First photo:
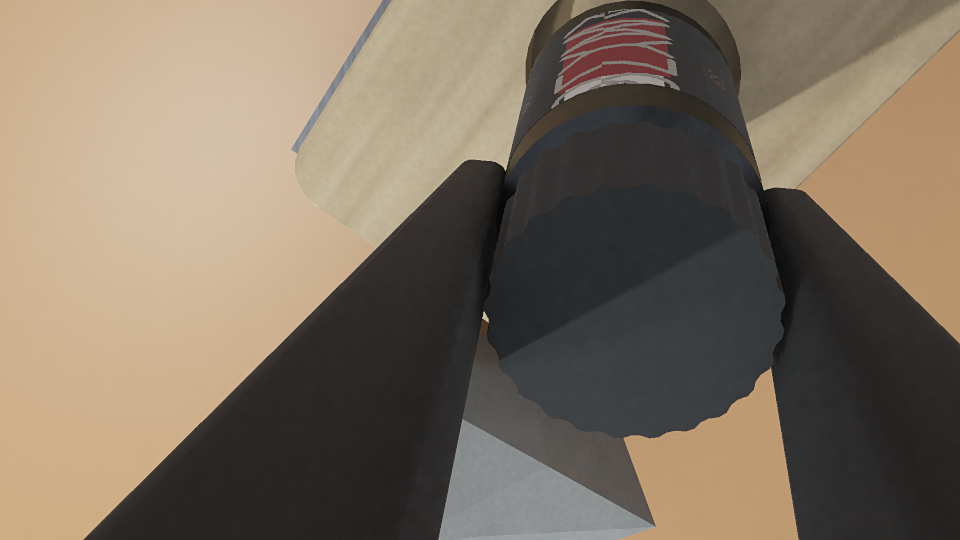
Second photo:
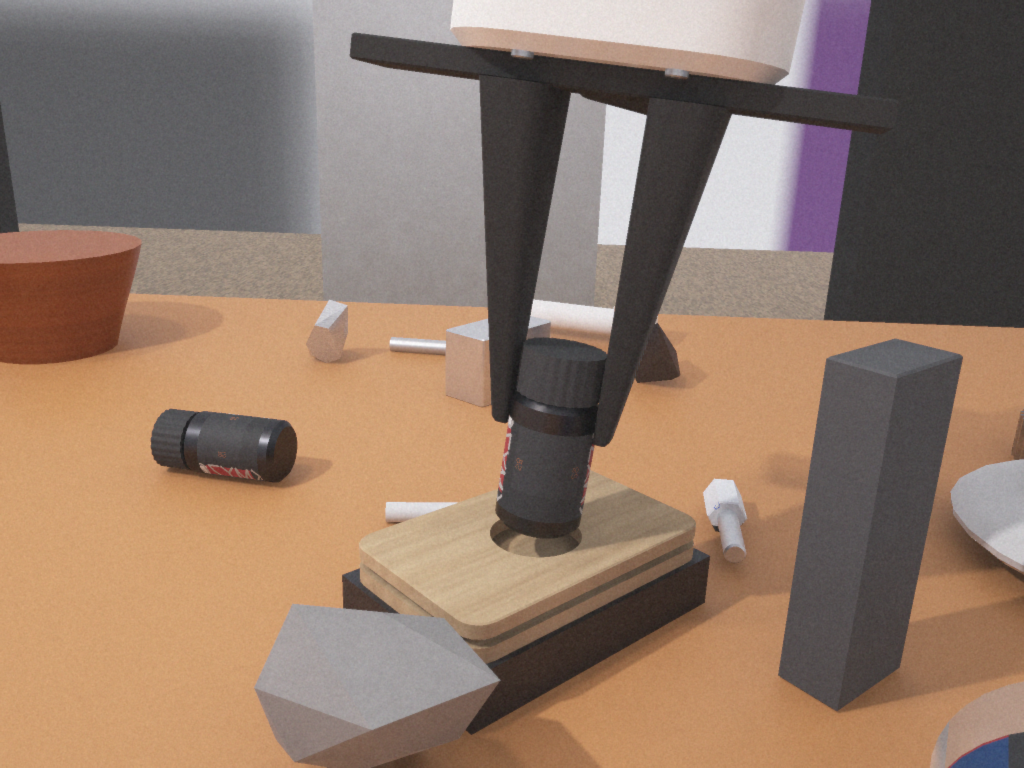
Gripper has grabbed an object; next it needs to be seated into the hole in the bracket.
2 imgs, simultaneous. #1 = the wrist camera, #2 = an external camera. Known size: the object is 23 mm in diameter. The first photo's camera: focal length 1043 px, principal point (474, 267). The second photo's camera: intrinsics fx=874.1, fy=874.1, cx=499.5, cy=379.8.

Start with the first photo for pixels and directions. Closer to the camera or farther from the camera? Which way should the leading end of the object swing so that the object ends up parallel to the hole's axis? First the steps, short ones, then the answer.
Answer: If it were straight, the object would be seen about 24° from end-on
It's seen about 20° from end-on
Its tail end leans 24 - 20 = 4° closer to the camera, so its leading end points farther from the camera
Answer: closer

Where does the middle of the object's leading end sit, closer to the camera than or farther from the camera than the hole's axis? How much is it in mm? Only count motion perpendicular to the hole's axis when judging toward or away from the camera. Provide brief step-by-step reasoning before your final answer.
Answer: The first photo: leading end at (628, 97), hole at (630, 78)
The second photo: leading end at (536, 522), hole at (535, 533)
Let g be the gap along the axis, d the offset away from the first photo's camera, and s the offset to the right in the first photo
s ≈ 0.3 mm
In the first photo it looks 2.1 mm out along the axis: 0.39 g + 0.92 d = 2.1
In the second photo it looks 3.1 mm out along the axis: 0.88 g - 0.44 d - 0.17 s = 3.1
Solving: g = 3.9 mm, d = 0.6 mm
Answer: 0.6 mm farther

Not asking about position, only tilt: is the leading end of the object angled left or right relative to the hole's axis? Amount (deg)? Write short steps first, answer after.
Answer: Leading end at (628, 97)
30 mm back along its center line: (629, 211)
If it were straight, that would be at (594, 230)
The difference has a component of 29.3 px right
At about 11.28 px/mm, that's 29.3 / 11.28 = 2.6 mm
Its tail end leans asin(2.6 / 30) = 5° that way, so its leading end points left
Answer: 5° left
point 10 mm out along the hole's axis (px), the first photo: (621, 113)
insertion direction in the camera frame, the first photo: [0.22, -0.53, 0.82]
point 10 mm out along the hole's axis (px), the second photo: (537, 500)
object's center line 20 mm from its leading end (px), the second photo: (548, 452)
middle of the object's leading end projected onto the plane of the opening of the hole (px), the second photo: (535, 535)
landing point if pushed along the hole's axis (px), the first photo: (631, 83)
